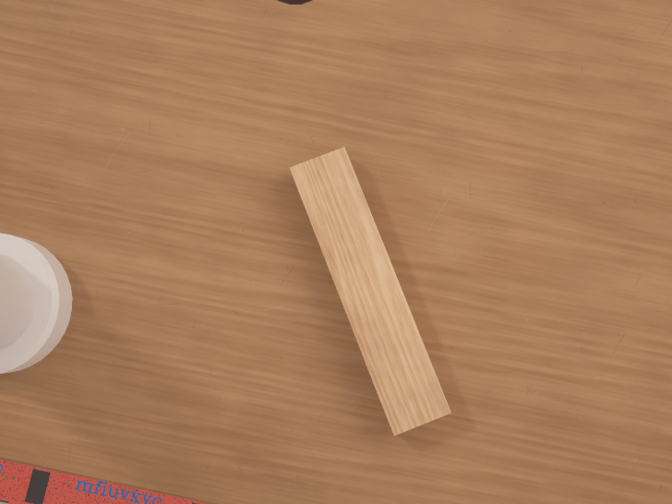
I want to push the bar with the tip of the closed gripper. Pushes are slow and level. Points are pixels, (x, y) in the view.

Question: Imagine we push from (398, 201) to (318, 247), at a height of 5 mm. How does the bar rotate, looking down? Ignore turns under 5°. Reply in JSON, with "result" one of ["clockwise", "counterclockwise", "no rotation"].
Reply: {"result": "counterclockwise"}

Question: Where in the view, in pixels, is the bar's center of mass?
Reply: (368, 288)

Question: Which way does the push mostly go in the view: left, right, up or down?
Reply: left
